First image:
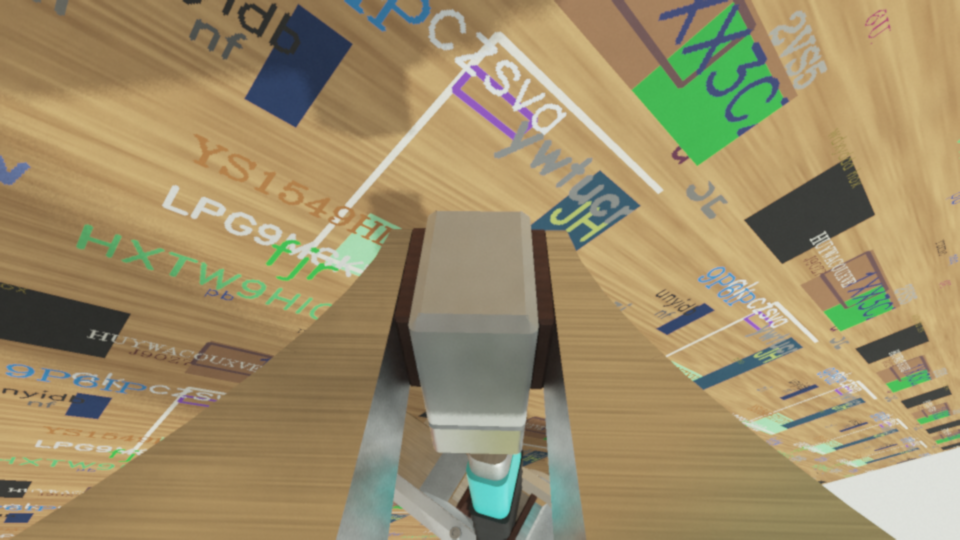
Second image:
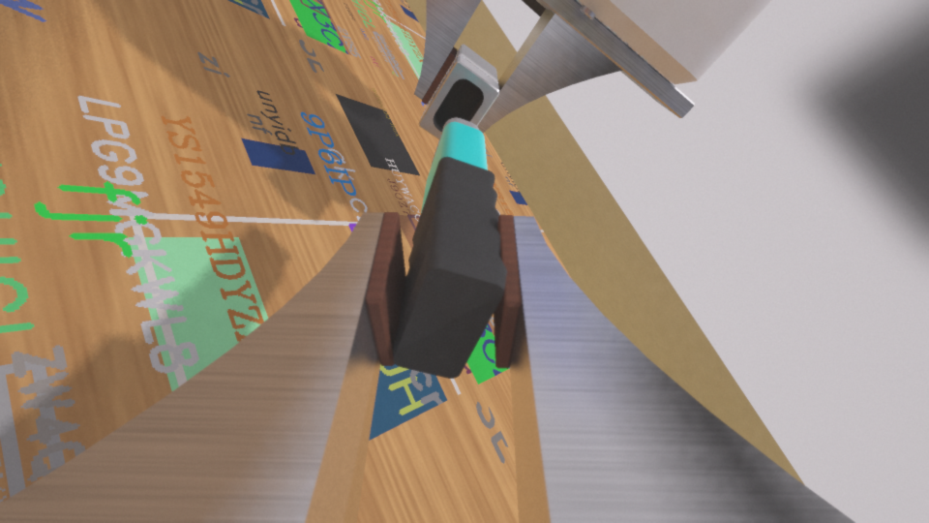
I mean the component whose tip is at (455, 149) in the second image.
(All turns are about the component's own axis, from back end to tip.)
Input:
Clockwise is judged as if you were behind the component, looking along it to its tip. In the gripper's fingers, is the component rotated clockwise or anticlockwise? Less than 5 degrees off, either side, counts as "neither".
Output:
Clockwise

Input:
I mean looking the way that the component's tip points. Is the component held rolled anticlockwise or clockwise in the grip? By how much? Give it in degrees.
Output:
19 degrees clockwise

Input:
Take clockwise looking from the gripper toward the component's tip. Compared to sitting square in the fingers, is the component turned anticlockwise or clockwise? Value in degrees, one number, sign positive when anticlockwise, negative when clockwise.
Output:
-19
